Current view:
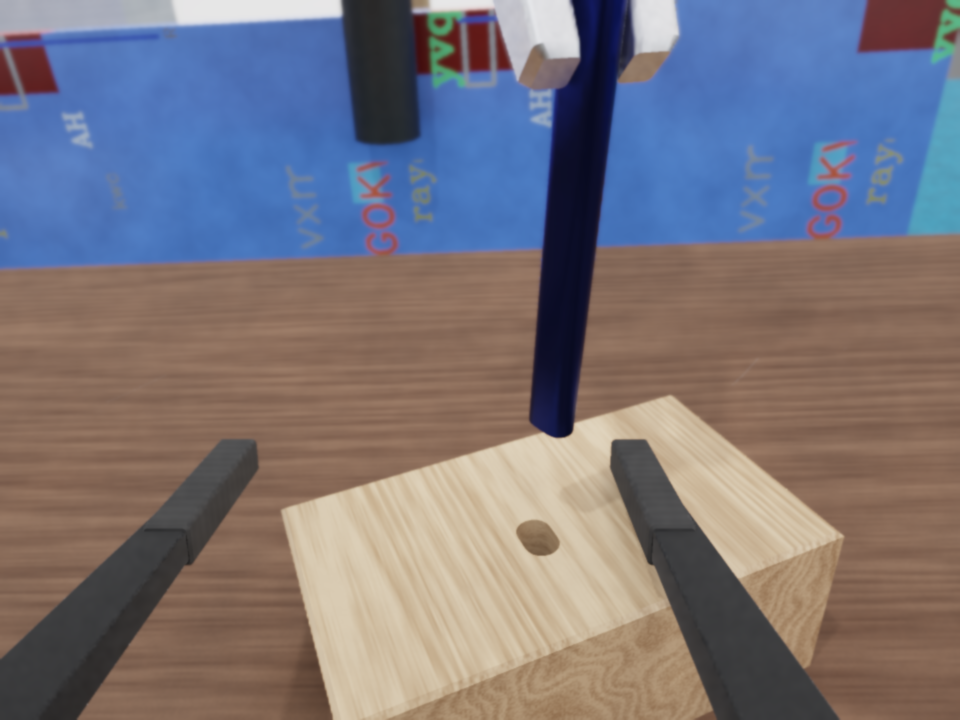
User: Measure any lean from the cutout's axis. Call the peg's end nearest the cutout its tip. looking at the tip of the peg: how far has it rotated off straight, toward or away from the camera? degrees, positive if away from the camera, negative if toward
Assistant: +5°

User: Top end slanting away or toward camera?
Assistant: toward

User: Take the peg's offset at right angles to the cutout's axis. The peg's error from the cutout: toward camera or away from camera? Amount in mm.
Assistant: Away from camera, 4.2 mm.

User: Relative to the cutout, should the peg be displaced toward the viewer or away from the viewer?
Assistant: Toward the viewer

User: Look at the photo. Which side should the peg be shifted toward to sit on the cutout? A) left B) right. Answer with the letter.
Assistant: A

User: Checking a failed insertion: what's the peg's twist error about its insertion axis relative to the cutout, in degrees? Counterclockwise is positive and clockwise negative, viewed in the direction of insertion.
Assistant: 20°

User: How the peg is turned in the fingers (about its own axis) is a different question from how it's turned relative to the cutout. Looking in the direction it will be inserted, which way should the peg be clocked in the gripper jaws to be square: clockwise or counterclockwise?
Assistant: Clockwise

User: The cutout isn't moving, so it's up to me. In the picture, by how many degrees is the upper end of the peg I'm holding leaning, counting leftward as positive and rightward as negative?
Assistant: -5°
